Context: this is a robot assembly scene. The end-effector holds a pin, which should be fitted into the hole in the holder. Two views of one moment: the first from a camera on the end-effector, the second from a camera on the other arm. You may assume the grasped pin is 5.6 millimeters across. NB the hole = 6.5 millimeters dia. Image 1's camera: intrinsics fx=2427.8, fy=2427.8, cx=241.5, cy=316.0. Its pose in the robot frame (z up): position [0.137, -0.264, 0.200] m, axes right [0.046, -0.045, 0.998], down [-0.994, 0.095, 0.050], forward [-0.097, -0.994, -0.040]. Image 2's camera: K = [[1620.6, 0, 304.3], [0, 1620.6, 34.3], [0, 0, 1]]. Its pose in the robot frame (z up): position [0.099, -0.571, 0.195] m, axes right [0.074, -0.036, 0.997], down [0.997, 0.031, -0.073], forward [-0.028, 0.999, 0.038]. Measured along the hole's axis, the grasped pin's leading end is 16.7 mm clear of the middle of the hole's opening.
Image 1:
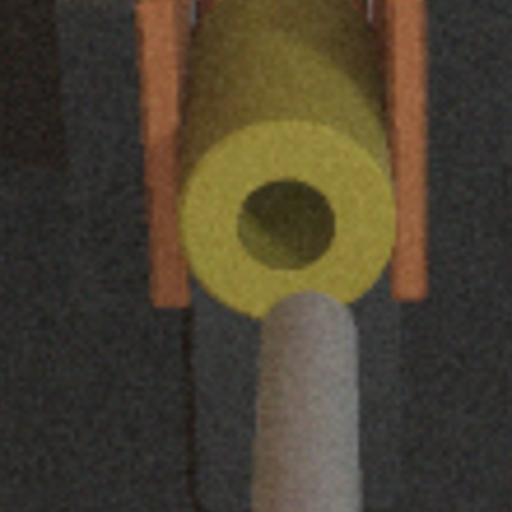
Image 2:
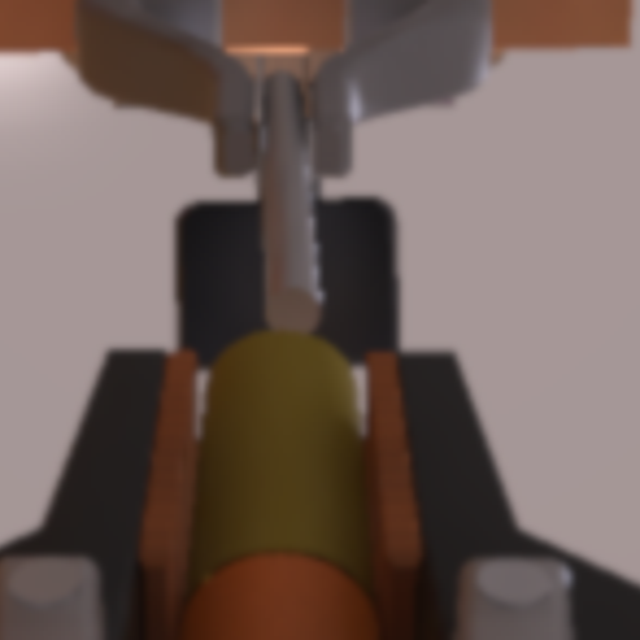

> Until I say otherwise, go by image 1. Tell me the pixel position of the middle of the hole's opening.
x=286, y=225

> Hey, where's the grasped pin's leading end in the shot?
x=308, y=334

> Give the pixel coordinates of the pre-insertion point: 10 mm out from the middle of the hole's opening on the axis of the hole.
x=287, y=287

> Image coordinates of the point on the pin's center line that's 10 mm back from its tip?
x=307, y=411

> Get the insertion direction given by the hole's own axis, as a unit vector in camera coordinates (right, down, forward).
[0.01, -0.41, 0.91]

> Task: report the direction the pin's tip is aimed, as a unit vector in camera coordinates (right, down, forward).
[0.03, -0.42, 0.91]

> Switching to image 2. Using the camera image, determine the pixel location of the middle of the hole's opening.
x=281, y=397

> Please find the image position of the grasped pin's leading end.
x=293, y=312

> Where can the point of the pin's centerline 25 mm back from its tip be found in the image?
x=287, y=212

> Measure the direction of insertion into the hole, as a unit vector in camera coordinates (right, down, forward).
[0.01, 0.30, -0.95]

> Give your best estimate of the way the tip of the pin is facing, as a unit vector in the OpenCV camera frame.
[0.03, 0.30, -0.95]

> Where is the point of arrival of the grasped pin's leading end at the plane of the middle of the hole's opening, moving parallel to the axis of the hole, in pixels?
x=293, y=396

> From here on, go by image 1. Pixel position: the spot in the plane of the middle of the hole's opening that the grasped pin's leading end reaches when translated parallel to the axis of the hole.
x=304, y=226

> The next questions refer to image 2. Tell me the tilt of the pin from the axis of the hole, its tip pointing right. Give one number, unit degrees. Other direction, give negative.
1

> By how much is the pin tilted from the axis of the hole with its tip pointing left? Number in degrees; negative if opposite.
-1

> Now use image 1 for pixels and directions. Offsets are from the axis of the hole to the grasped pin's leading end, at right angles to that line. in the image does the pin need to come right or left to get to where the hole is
left

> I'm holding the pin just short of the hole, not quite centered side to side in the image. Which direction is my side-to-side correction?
Leftward.
